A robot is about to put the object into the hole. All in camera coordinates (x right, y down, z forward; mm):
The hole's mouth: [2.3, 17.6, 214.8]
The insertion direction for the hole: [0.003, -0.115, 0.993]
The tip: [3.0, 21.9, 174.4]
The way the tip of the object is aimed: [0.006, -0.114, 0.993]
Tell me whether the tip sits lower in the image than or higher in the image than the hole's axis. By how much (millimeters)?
0.4 mm higher

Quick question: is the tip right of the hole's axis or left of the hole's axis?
Right

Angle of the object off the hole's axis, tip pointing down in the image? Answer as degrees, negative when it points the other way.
0
